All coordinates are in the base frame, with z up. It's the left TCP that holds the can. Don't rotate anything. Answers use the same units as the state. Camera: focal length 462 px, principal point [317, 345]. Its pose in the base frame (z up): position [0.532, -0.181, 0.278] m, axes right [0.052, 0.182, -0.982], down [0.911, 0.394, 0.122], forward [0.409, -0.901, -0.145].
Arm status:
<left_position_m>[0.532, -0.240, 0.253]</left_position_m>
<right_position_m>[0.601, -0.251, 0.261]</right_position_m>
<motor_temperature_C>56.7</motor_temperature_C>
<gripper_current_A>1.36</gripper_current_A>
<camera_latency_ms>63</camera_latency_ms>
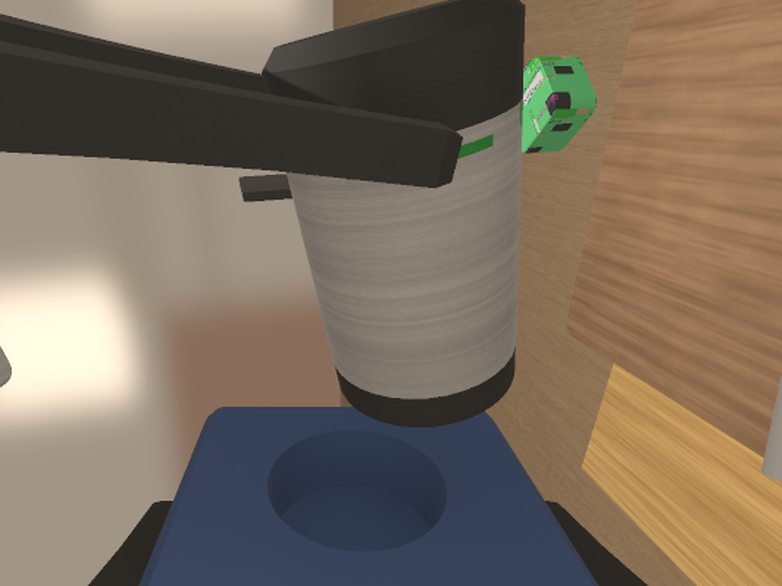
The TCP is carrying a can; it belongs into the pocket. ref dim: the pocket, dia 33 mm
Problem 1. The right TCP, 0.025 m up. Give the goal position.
[0.601, -0.251, 0.286]

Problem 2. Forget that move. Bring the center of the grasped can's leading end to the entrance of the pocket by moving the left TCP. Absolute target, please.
[0.553, -0.240, 0.265]
